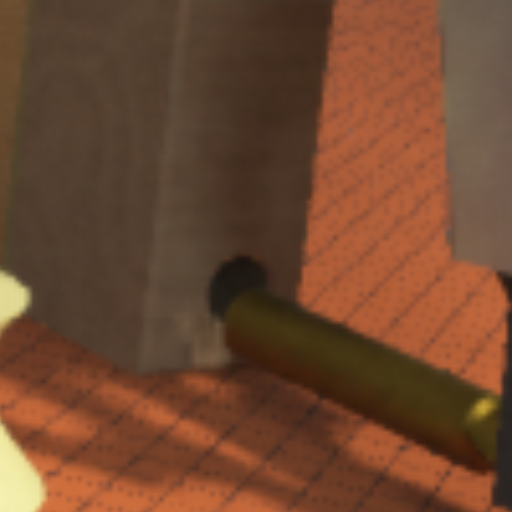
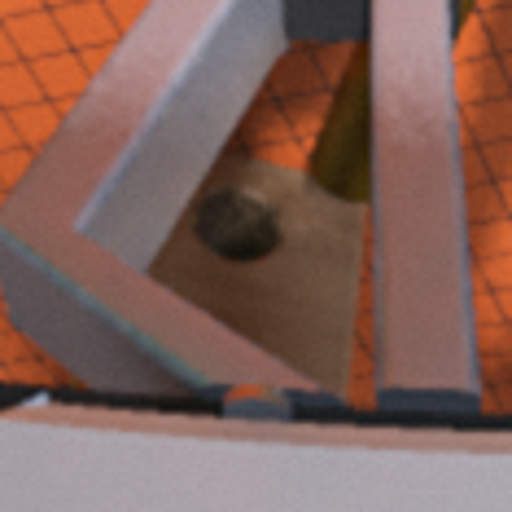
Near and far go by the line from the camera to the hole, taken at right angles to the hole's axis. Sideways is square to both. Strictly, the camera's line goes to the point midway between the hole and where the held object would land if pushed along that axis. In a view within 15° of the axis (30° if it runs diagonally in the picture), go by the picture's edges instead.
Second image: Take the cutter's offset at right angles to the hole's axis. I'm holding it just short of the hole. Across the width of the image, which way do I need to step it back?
To the left.
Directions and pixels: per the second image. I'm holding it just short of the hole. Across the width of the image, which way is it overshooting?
To the right.
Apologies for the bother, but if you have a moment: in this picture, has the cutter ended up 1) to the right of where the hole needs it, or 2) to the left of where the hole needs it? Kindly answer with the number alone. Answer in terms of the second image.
1
